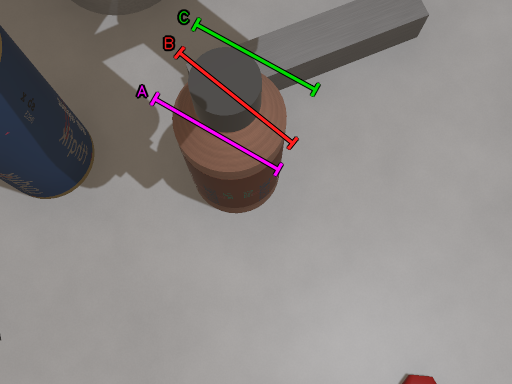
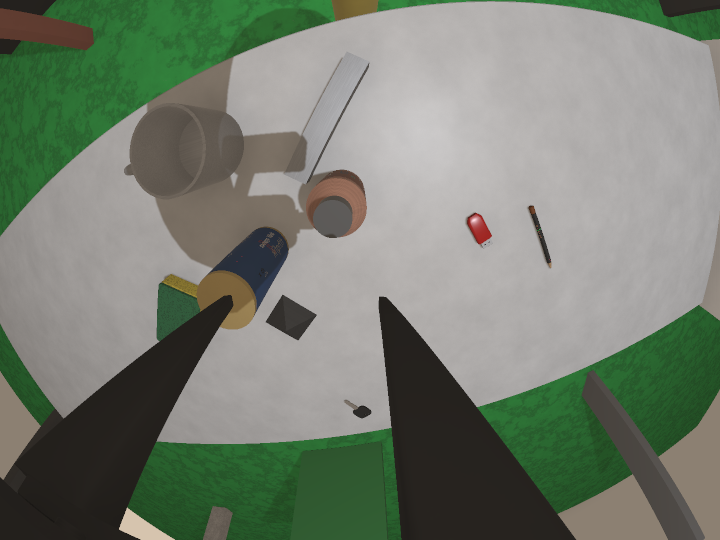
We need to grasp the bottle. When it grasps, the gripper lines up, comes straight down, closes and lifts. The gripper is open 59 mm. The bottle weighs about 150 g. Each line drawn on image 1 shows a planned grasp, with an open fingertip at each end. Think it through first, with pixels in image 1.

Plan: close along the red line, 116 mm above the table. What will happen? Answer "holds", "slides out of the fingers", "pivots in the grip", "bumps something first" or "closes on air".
Open fingertips: (179, 52) and (292, 143)
Way in: clear.
The fingers overlap it by 10 mm from their tips.
Width at the pads: 27 mm
Once gripped, the pads press on it head-on.
Weight: about 150 g
Center of mass: (232, 142), 0 mm horizontally from the middle of where it's gripped
The pads can hold that.
Answer: holds
